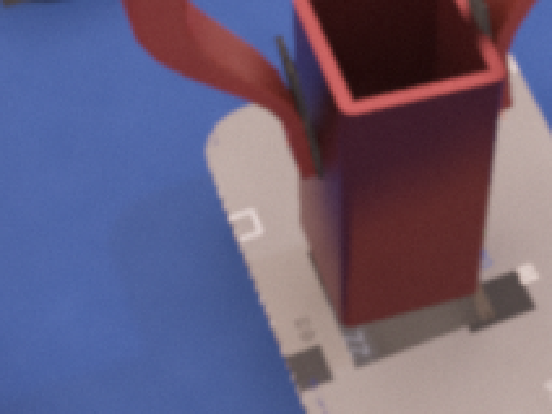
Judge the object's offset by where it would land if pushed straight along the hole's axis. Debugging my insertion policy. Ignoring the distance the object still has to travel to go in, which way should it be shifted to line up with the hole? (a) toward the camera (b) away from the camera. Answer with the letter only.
a
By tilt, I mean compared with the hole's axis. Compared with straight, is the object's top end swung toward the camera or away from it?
The top end is swung away from the camera.
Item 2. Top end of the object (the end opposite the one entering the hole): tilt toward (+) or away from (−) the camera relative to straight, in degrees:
-3°
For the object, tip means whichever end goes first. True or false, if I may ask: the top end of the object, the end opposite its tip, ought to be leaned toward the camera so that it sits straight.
True
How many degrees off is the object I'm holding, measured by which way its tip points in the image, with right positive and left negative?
-9°
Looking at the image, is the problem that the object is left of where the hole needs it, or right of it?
It's left of it.
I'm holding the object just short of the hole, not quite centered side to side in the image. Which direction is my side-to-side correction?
Rightward.
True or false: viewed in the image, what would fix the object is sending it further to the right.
True
